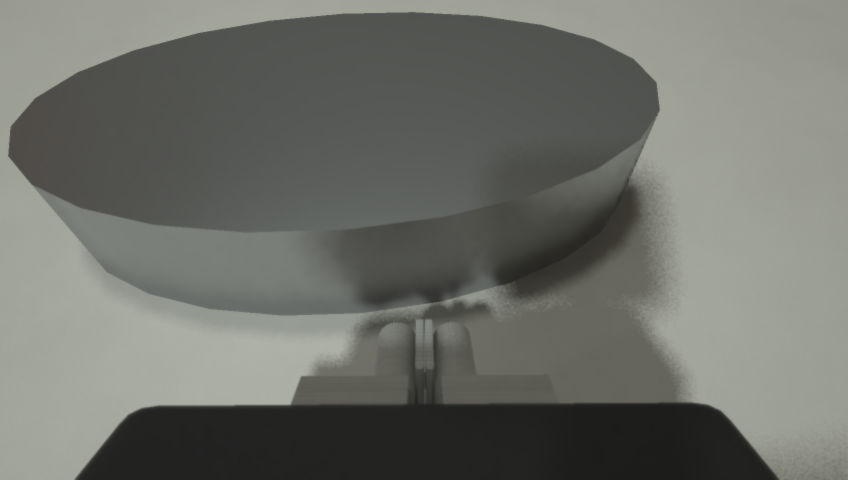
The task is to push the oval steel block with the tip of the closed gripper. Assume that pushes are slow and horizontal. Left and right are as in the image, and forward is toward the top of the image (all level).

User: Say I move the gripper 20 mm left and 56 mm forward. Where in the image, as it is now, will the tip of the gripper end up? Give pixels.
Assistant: (352, 173)

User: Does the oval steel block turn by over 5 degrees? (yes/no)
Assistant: no
